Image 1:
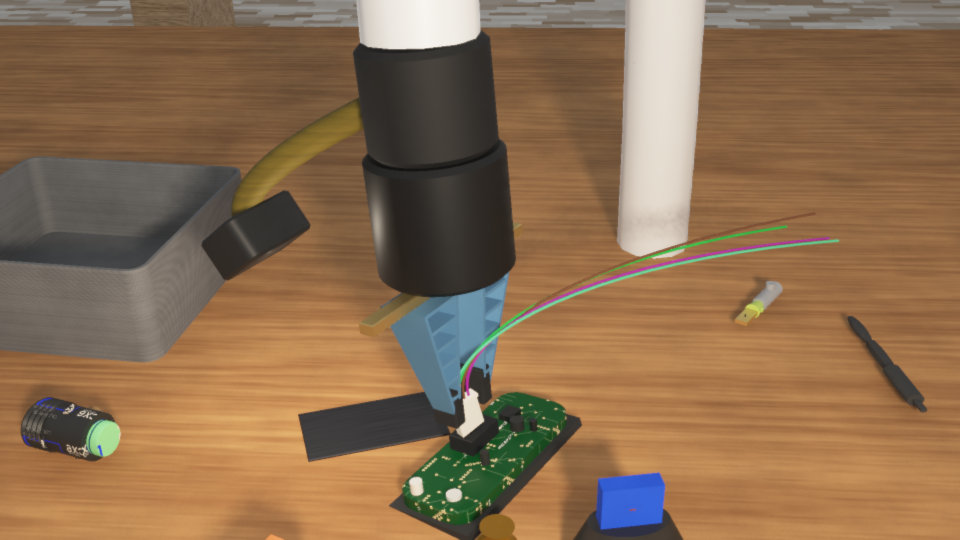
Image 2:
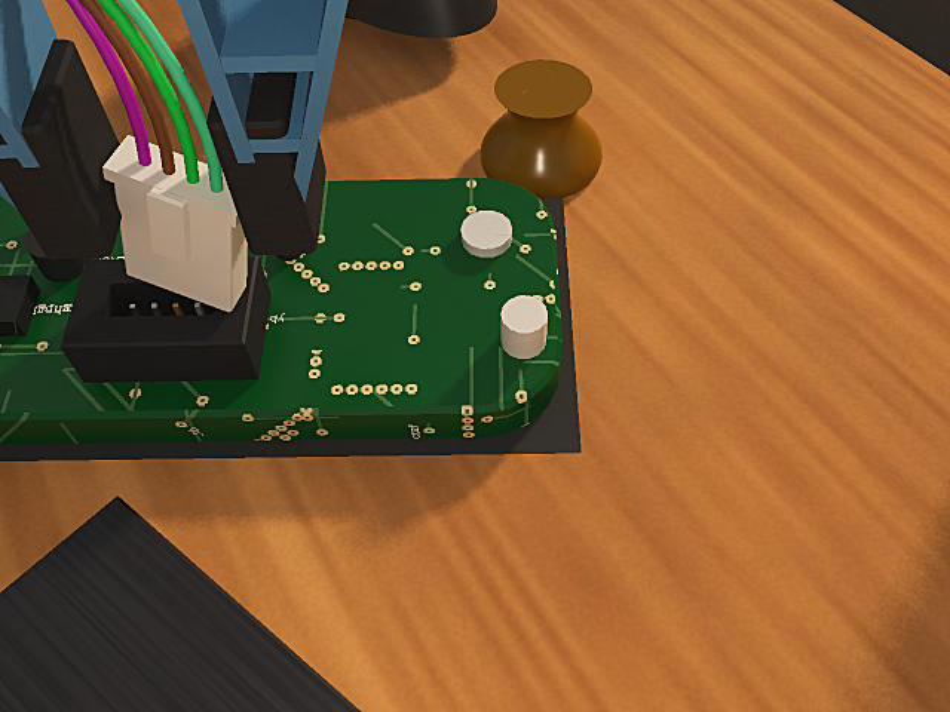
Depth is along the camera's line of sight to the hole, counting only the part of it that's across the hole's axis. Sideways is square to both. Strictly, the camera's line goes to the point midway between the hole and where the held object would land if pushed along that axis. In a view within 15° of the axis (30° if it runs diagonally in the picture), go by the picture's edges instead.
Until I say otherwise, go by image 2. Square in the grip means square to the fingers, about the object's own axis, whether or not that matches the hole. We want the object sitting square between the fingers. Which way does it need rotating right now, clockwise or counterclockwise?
It needs rotating counterclockwise, by 16.7°.

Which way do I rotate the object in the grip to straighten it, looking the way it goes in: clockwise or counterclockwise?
counterclockwise

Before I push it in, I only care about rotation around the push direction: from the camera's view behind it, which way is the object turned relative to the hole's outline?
Clockwise

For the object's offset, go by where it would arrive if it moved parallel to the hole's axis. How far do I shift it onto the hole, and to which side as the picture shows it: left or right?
4.1 mm to the left

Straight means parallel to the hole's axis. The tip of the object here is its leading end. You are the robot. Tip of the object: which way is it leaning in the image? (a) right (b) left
b
